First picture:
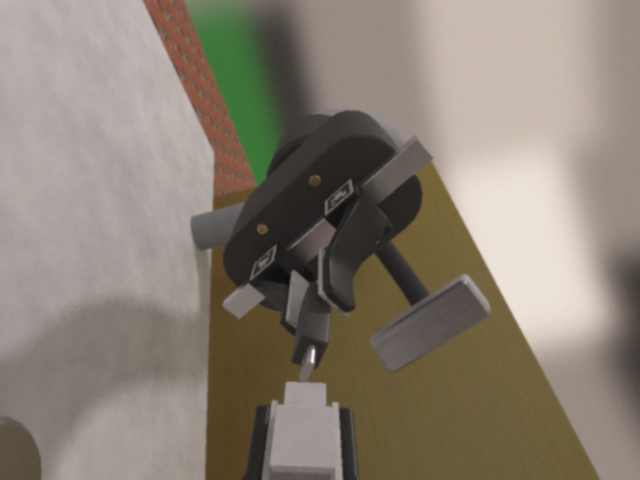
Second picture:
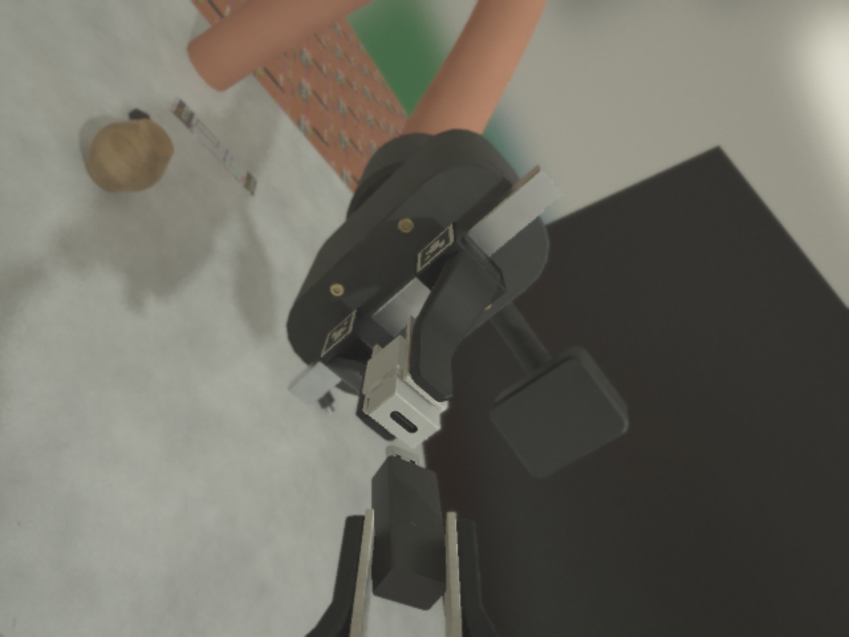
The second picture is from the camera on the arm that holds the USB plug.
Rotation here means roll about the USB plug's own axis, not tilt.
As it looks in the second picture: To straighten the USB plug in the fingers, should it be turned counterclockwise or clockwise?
Counterclockwise

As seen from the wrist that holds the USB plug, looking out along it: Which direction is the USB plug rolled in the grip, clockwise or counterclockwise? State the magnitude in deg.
Clockwise, 29 deg
